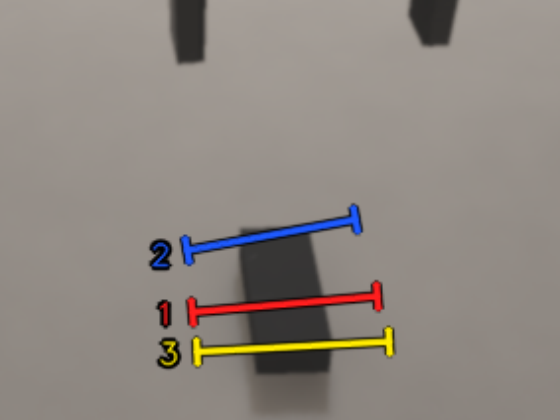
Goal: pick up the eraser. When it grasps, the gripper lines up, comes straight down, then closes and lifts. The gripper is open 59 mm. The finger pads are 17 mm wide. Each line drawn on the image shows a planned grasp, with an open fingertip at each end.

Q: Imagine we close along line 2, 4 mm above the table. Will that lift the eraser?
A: No
